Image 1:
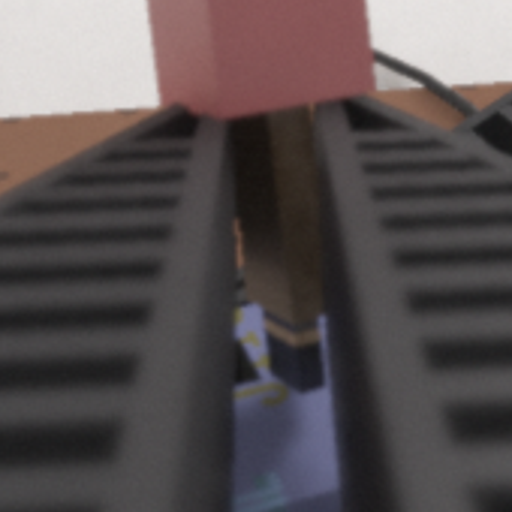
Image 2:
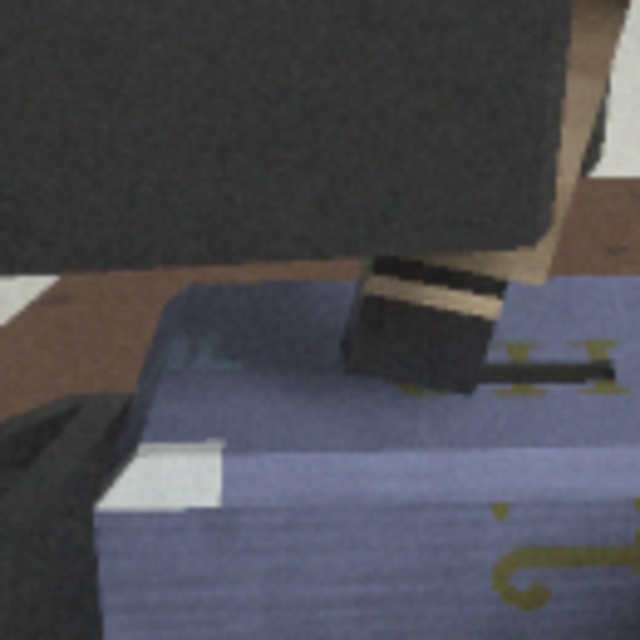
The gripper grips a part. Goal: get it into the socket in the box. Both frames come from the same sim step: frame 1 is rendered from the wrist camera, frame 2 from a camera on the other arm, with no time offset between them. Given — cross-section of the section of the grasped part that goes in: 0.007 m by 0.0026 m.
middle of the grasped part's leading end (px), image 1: [297, 381]
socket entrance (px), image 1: [235, 362]
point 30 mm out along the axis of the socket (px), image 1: [208, 75]
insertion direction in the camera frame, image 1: [0.05, 0.92, 0.39]
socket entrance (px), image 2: [544, 372]
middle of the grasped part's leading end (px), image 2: [405, 374]
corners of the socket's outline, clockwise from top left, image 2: [476, 364], [608, 361], [613, 380], [478, 383]
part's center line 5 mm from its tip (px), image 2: [430, 288]
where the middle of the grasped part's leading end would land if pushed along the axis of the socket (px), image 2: [406, 402]
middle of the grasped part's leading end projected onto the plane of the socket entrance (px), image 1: [298, 395]
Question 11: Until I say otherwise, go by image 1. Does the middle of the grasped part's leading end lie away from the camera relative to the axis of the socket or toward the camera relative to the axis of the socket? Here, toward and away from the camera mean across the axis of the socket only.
toward
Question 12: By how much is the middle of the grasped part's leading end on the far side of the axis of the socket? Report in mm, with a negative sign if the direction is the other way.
-6.2
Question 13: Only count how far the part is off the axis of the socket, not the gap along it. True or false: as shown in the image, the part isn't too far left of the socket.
True
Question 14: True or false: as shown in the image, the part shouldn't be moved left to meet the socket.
False
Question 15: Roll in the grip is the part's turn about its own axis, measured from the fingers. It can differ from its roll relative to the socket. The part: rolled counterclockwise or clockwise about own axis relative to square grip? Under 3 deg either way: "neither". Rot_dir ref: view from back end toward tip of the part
counterclockwise
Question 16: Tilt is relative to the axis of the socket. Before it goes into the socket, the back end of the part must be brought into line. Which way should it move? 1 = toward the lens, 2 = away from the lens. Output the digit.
1
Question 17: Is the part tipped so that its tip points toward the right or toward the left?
Its tip points toward the right.
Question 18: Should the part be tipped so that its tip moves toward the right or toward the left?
Its tip should move toward the left.
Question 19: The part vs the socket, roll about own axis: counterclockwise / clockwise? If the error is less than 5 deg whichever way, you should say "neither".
counterclockwise
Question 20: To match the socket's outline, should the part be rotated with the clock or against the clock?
with
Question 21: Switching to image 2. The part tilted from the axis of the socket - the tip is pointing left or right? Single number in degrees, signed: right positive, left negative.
-16
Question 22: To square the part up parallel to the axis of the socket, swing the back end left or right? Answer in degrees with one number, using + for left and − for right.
16
